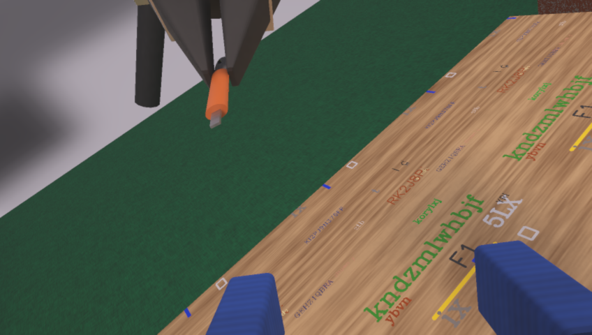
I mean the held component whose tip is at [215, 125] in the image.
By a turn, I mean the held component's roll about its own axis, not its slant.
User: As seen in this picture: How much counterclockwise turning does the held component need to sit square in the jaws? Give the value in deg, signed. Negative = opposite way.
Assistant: -19

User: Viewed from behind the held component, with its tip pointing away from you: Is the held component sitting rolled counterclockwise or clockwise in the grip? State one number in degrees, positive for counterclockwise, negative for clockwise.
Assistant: -19
